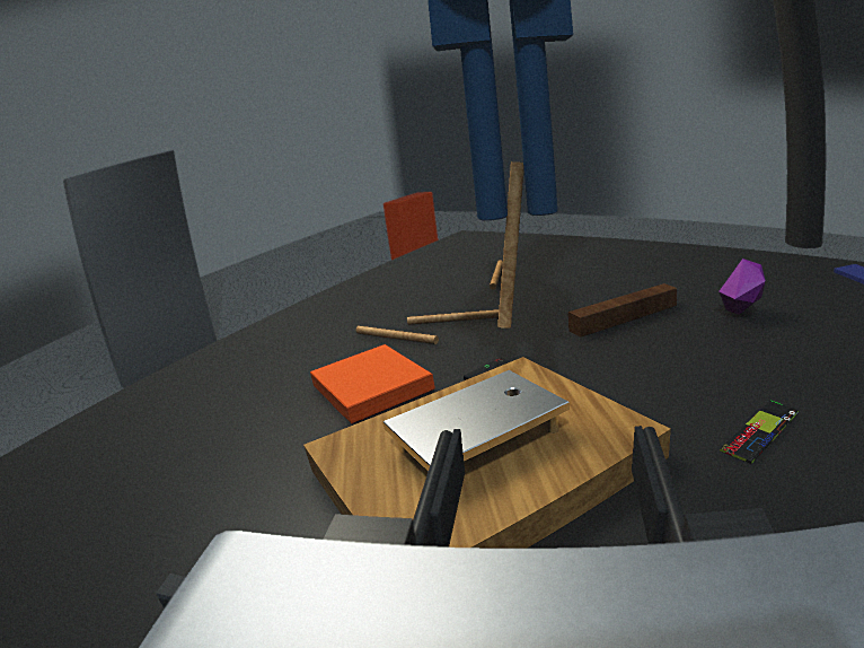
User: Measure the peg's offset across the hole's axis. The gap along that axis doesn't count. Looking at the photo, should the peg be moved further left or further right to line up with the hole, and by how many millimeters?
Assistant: Further right, 1.0 mm

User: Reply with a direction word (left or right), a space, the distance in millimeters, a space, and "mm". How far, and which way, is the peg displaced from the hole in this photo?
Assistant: left 1.0 mm

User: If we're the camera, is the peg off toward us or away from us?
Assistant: away from us

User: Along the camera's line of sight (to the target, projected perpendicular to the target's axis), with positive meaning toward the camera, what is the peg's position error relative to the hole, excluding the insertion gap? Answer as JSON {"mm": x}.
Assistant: {"mm": -9.7}

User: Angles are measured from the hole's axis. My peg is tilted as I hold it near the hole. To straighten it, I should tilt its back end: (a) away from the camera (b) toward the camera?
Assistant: b

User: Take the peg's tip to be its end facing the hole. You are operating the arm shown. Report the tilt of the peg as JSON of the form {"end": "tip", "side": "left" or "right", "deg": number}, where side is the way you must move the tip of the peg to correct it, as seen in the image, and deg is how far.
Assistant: {"end": "tip", "side": "right", "deg": 10}
